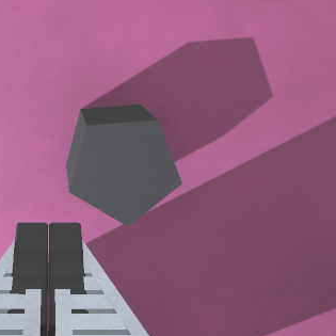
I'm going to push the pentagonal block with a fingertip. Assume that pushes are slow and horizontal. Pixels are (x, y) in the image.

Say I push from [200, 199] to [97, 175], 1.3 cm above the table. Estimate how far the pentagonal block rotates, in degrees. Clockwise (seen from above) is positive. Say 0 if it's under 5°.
41

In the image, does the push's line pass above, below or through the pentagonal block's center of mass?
Below it

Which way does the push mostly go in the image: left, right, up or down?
left
